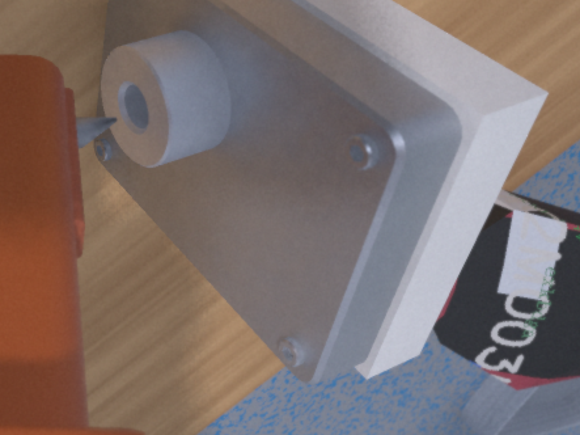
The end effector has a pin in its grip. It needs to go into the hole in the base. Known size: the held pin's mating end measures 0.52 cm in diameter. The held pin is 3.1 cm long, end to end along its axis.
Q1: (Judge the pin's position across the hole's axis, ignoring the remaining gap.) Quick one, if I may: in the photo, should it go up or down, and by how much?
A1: Up, 1.0 mm

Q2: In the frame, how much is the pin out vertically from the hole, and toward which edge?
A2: 1.0 mm, toward the bottom edge

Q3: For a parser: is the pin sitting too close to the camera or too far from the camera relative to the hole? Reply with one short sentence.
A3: It is too far from the camera.

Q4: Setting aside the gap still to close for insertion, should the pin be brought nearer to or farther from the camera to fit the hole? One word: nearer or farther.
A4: nearer
